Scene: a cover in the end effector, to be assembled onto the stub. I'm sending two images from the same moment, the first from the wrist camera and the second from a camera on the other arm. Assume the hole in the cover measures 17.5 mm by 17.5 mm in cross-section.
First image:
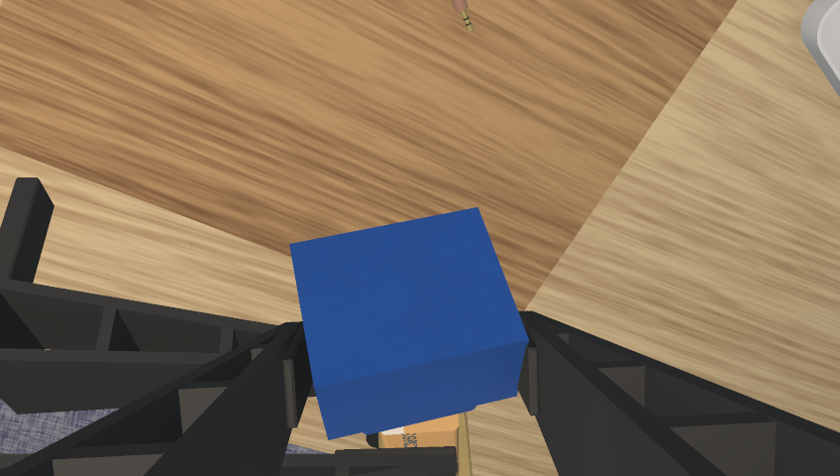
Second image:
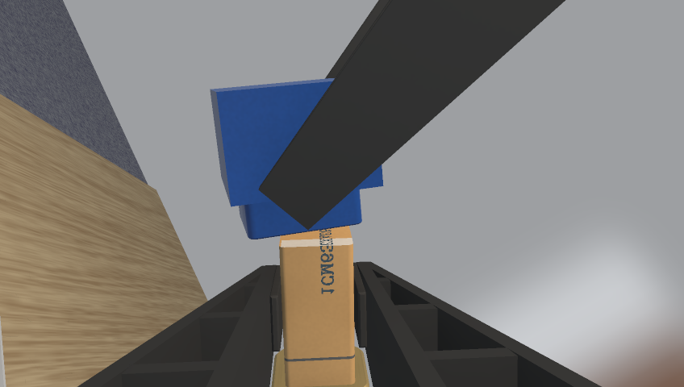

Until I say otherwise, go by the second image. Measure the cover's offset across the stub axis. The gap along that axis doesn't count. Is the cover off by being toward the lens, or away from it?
Toward the lens, 1.8 mm.

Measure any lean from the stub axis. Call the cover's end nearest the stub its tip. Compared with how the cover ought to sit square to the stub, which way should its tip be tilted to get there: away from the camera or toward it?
Away from the camera

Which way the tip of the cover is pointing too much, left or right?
It points too much to the right.

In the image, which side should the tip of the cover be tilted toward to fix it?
Left

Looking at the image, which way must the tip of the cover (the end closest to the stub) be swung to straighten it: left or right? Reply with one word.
left

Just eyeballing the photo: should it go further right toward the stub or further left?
It should go further right.

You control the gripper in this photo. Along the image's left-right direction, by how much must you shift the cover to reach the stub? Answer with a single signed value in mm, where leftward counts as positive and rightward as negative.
-4.0 mm

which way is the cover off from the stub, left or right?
left
